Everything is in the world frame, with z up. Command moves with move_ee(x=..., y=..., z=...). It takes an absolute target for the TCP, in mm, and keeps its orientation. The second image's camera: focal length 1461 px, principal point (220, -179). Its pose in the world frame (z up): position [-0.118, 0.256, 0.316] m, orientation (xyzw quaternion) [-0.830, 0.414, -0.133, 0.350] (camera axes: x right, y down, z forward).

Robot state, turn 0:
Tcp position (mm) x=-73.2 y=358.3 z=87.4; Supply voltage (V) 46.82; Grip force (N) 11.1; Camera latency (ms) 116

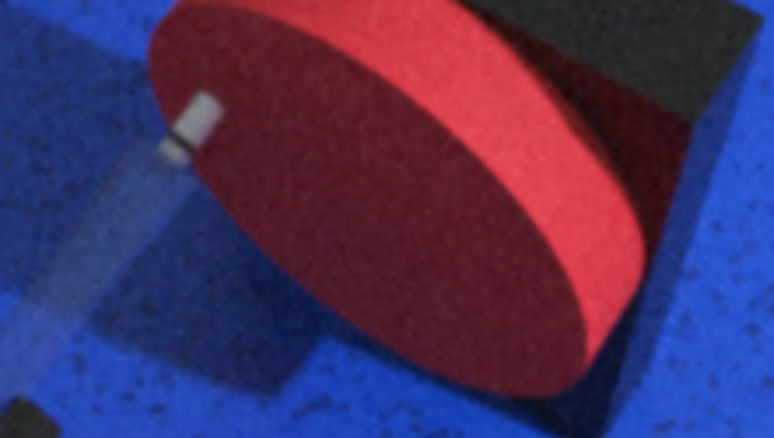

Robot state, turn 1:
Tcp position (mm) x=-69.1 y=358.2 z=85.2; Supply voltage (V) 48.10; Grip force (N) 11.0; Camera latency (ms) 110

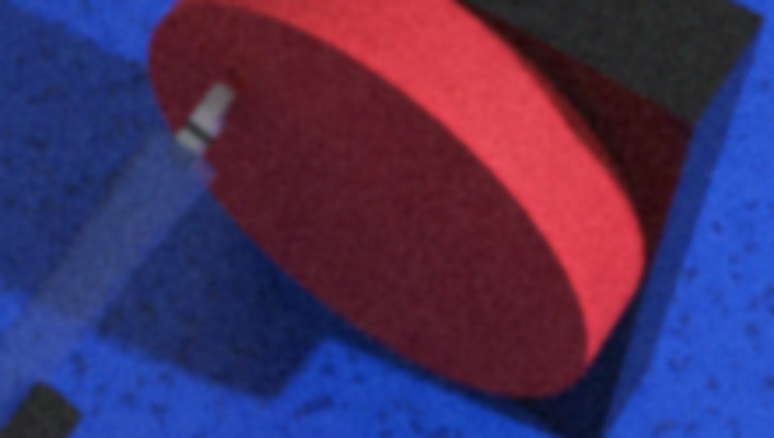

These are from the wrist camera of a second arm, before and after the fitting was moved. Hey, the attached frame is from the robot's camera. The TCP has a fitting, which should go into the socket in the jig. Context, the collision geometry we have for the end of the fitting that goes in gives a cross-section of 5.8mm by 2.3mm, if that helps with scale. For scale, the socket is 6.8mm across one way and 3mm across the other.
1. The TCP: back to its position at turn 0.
move_ee(x=-73.2, y=358.3, z=87.4)
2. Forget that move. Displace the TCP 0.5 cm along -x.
move_ee(x=-74.1, y=358.2, z=85.2)
